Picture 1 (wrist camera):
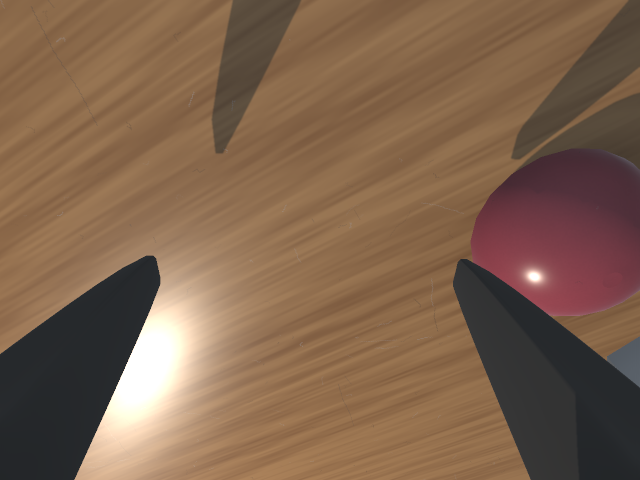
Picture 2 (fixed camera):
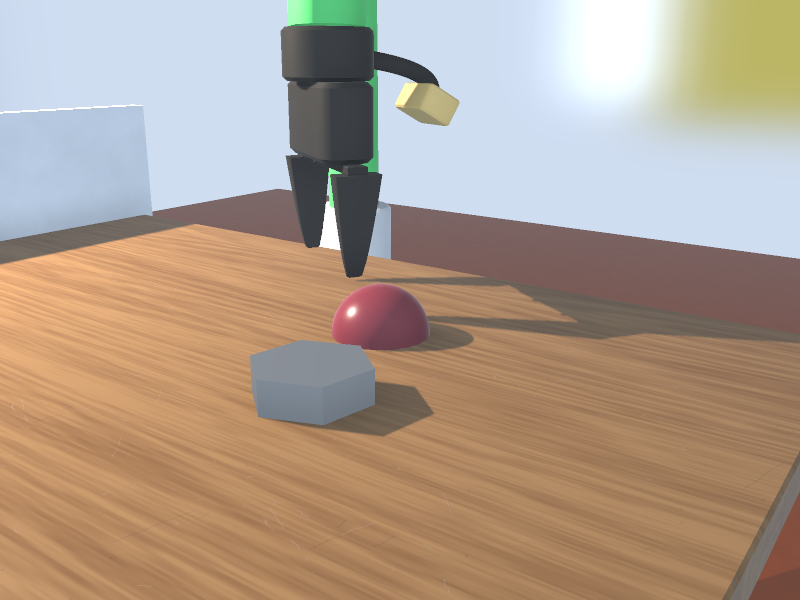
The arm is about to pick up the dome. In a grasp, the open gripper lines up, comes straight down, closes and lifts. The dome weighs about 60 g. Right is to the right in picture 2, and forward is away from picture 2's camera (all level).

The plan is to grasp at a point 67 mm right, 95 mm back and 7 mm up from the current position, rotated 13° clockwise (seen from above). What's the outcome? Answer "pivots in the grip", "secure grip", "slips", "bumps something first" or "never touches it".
never touches it
